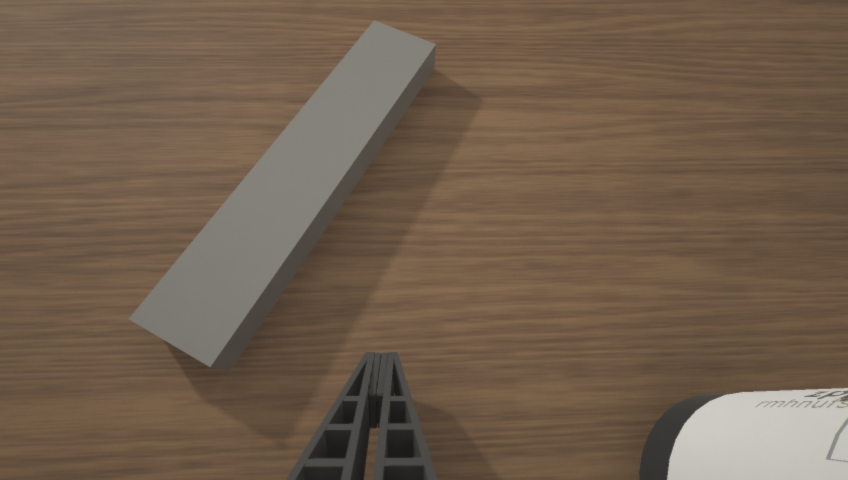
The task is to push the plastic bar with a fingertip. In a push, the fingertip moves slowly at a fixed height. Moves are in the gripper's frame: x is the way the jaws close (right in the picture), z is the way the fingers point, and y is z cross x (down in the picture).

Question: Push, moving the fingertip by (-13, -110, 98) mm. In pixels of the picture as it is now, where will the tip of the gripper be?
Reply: (366, 48)

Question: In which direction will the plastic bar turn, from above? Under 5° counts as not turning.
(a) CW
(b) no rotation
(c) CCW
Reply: c

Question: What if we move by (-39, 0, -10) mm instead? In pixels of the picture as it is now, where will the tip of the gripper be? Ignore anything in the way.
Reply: (252, 388)
